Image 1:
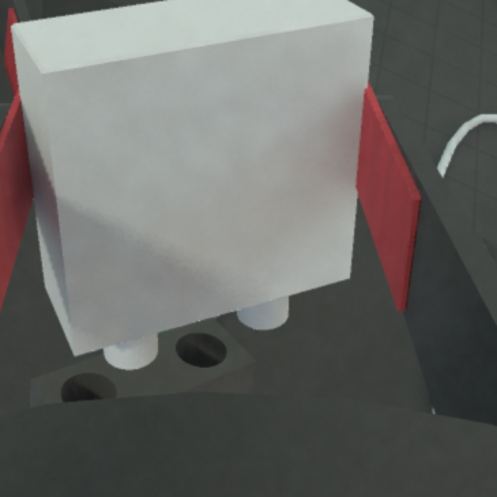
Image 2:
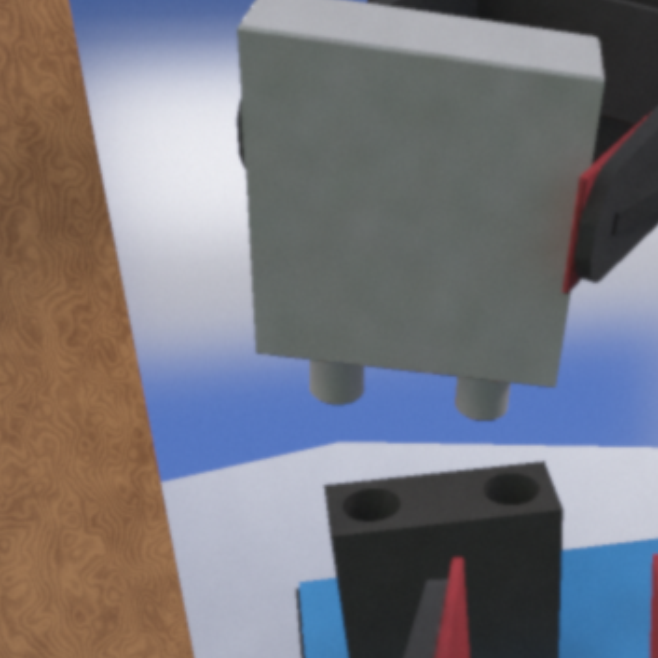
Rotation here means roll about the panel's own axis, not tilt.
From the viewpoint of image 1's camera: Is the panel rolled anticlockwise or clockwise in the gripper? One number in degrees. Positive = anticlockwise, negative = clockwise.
22

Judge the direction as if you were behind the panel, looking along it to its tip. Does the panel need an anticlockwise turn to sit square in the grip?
no

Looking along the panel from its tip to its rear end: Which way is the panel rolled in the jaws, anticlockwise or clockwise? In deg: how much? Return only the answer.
22° clockwise
